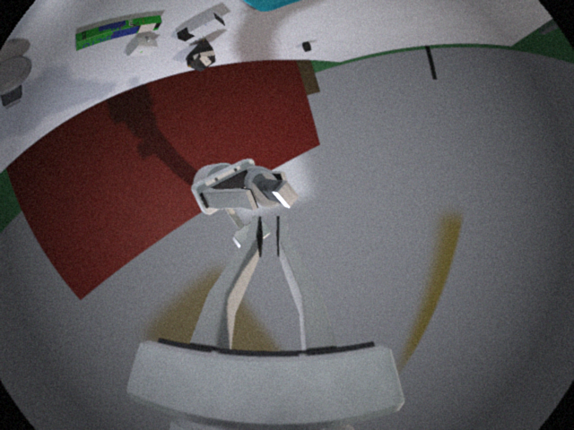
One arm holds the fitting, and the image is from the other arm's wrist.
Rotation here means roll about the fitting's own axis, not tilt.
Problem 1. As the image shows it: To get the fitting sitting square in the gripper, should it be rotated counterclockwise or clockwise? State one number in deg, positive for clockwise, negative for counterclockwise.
21.3

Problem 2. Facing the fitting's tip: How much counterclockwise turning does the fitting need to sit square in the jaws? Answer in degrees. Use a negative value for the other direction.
-21.3
